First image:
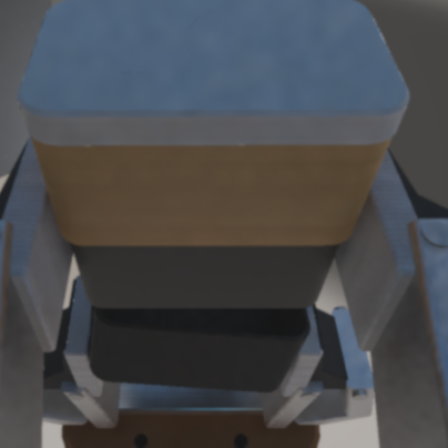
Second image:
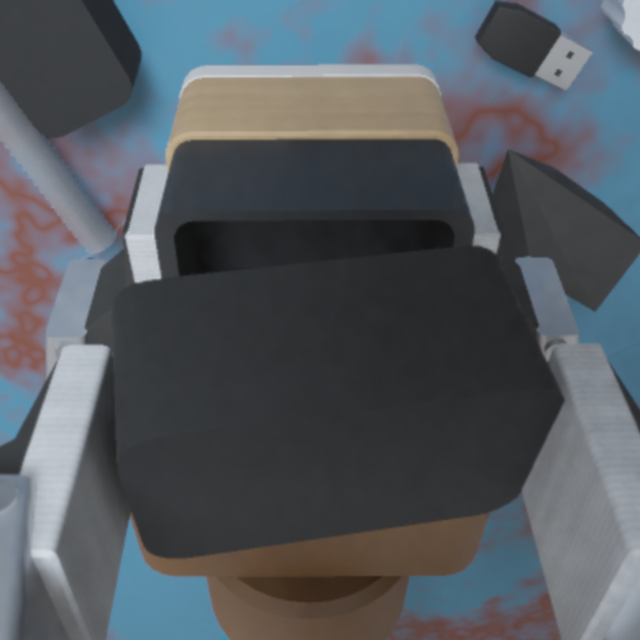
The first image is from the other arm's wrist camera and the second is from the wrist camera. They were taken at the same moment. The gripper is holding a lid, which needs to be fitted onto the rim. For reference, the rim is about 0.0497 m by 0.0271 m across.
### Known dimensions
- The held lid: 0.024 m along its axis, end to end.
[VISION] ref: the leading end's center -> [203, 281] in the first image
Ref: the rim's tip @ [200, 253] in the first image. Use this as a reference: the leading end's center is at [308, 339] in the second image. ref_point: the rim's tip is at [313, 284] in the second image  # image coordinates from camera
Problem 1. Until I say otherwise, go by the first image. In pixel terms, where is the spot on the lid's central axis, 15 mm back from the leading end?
[192, 317]
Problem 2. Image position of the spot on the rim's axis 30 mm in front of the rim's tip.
[198, 315]
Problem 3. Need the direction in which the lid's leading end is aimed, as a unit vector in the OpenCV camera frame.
[0.16, -0.77, -0.62]
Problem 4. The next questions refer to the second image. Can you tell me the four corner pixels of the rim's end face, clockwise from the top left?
[150, 211], [479, 209], [453, 347], [172, 348]
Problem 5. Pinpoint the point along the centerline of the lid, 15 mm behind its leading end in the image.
[328, 422]
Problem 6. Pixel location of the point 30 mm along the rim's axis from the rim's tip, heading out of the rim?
[316, 414]
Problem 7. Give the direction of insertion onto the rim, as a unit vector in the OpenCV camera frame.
[0.00, -0.72, 0.70]
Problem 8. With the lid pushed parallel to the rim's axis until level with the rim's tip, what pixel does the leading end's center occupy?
[307, 271]
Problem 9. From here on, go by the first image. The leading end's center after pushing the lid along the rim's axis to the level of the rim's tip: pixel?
[205, 243]
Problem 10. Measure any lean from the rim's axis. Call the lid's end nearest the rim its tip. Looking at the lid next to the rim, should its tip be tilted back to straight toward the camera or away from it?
Its tip should be tilted back toward the camera.
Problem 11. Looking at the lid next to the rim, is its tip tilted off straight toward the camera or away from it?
Its tip is tilted off away from the camera.
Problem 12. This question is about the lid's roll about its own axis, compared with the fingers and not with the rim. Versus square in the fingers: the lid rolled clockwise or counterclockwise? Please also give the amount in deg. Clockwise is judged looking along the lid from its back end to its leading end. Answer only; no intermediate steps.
clockwise, 1 deg
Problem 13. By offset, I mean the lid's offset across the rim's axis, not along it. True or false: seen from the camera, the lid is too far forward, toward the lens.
False
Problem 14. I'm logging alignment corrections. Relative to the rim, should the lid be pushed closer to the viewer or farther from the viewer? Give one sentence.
It should be pushed closer to the viewer.
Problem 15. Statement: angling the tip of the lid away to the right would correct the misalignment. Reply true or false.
false
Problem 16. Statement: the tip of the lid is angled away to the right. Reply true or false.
true
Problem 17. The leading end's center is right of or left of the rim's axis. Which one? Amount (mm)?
right, 0.9 mm
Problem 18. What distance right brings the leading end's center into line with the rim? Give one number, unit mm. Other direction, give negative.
-0.9
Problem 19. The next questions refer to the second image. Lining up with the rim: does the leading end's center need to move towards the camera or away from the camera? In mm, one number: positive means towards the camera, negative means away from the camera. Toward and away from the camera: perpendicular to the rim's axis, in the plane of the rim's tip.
-2.7
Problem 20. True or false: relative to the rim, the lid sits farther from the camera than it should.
False
